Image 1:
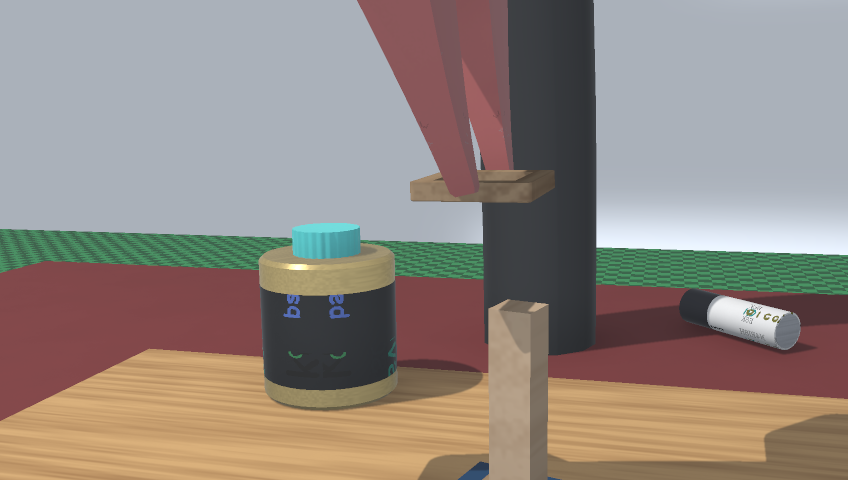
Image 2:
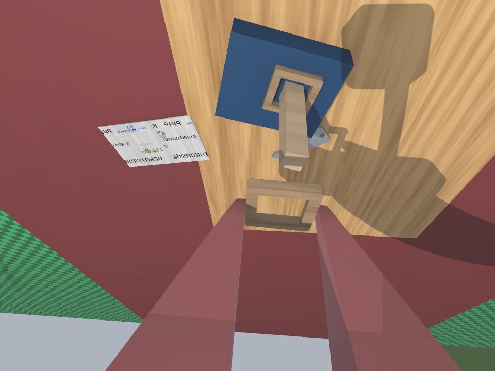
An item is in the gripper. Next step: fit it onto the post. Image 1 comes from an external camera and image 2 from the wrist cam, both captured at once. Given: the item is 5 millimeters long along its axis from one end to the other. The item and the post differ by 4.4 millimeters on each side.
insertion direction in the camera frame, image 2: [0.07, -0.80, 0.60]
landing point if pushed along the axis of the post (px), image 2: (281, 151)
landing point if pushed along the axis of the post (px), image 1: (485, 311)
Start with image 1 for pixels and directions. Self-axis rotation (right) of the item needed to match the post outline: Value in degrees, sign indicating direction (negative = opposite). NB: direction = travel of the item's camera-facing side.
-11.3
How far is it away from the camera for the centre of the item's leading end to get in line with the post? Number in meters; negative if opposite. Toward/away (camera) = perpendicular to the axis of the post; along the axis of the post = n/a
0.0057
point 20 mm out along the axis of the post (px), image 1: (518, 234)
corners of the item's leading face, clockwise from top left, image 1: (408, 201), (446, 186), (555, 187), (531, 203)
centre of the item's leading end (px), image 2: (280, 202)
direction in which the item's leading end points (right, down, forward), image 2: [0.09, -0.79, 0.61]
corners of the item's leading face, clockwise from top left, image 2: (247, 177), (323, 184), (308, 223), (245, 217)
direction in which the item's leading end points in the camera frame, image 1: [0.03, 0.98, 0.17]
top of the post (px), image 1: (518, 306)
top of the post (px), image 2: (293, 161)
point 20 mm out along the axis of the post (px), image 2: (294, 192)
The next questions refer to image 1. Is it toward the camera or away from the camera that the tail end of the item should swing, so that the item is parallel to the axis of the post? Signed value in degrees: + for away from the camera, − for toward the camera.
0.8
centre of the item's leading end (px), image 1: (485, 194)
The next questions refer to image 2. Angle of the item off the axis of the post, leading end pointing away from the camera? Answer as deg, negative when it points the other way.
0.8
